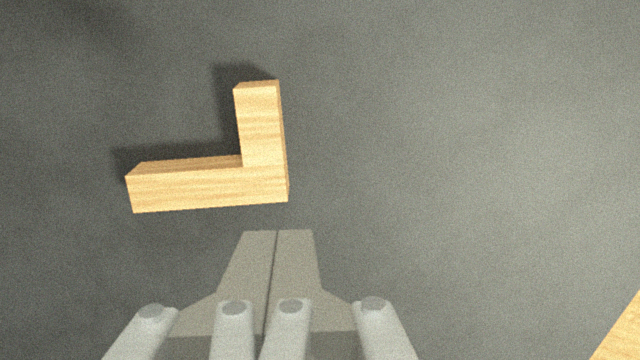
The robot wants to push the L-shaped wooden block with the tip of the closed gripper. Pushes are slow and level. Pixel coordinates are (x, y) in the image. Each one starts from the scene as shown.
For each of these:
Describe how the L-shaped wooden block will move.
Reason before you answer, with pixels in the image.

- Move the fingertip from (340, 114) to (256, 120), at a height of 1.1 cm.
Center of mass: (227, 162)
Looking along the push, its line passes 2.0 cm right of the center of mass.
Pushing on the right turns it counterclockwise.
Answer: It slides, and turns counterclockwise by about 15° (seen from above).

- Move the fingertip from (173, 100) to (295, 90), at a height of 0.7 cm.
Center of mass: (227, 162)
Looking along the push, its line passes 3.3 cm left of the center of mass.
Pushing on the left turns it clockwise.
Answer: It slides, and turns clockwise by about 40° (seen from above).

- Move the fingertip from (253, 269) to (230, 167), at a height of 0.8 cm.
Center of mass: (227, 162)
The line of the push goes through the center of mass.
That leaves almost no lever to turn it.
Answer: It slides along with almost no turn.

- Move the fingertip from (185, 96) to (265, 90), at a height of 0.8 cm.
Center of mass: (227, 162)
Looking along the push, its line passes 3.4 cm left of the center of mass.
Pushing on the left turns it clockwise.
Answer: It slides, and turns clockwise by about 25° (seen from above).

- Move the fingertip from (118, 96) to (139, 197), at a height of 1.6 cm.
Center of mass: (227, 162)
Looking along the push, its line passes 4.6 cm right of the center of mass.
Pushing on the right turns it counterclockwise.
Answer: It slides, and turns counterclockwise by about 20° (seen from above).
